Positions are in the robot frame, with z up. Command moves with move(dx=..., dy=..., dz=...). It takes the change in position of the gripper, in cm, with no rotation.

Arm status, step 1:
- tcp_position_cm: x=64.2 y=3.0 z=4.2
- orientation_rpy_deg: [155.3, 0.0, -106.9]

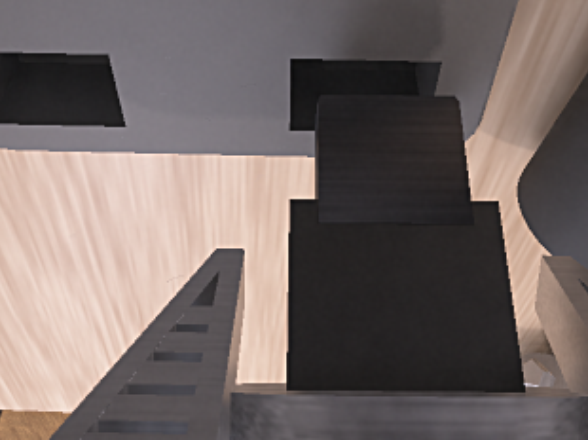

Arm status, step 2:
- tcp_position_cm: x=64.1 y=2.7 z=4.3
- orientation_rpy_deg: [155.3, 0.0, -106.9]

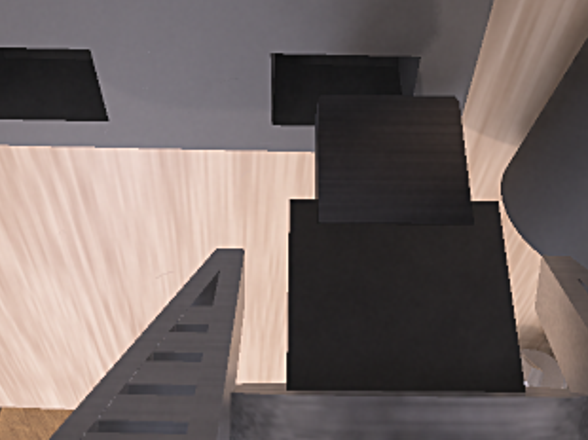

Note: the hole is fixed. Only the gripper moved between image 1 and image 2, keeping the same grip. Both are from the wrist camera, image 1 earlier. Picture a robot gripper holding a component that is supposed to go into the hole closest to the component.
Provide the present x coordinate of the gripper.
64.1 cm

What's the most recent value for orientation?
[155.3, 0.0, -106.9]

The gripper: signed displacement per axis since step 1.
x=-0.1 y=-0.3 z=0.1
